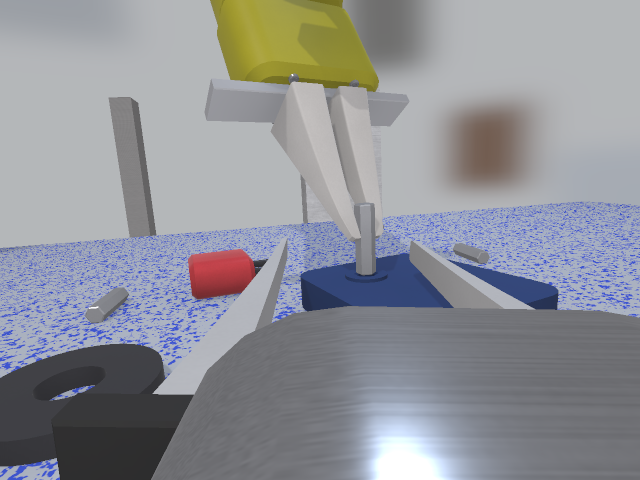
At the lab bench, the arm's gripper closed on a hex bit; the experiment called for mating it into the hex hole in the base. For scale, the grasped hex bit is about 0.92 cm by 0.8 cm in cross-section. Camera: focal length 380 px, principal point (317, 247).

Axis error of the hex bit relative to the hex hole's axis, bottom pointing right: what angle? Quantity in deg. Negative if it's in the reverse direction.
0

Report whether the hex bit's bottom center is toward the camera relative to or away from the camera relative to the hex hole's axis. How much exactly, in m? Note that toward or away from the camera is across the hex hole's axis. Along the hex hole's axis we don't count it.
0.0000 m
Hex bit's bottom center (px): (366, 272)
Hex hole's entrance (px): (366, 273)
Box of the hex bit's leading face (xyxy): [358, 270, 374, 275]
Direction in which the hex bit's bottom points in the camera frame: [0.06, 0.97, 0.24]
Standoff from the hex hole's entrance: 0.0003 m
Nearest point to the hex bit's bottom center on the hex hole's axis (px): (366, 272)
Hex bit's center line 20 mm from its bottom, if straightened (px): (364, 230)
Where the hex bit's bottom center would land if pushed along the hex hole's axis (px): (366, 273)
